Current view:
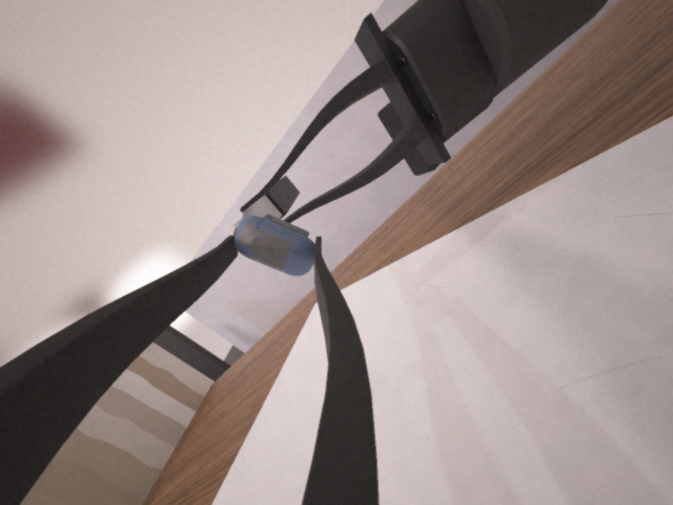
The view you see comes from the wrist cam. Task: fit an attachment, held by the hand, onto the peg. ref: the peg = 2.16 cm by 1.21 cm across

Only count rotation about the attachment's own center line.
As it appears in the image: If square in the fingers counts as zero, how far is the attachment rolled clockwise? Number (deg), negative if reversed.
24
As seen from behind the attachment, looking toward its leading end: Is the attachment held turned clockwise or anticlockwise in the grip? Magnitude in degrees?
24° clockwise
